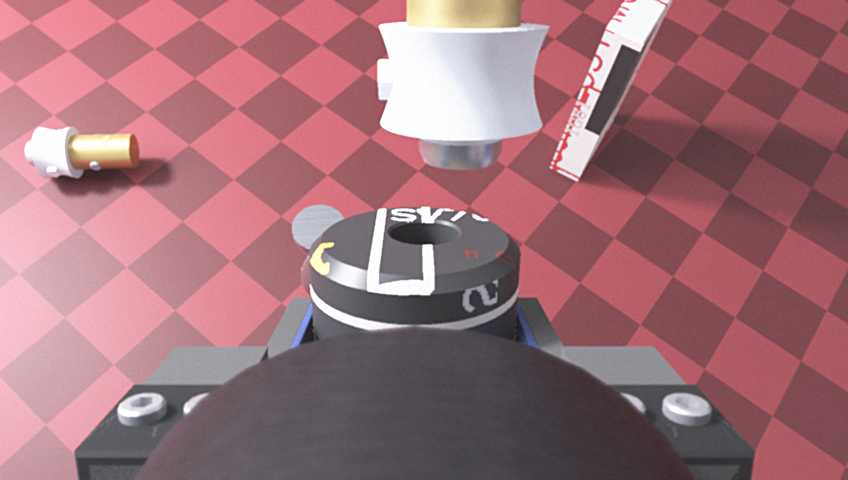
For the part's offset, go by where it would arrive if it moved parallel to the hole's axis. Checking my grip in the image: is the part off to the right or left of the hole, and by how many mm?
Right, 6 mm

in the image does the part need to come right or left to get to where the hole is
left

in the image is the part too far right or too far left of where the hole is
too far right

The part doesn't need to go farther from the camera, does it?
Yes, it does.

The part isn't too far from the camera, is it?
No, it isn't.
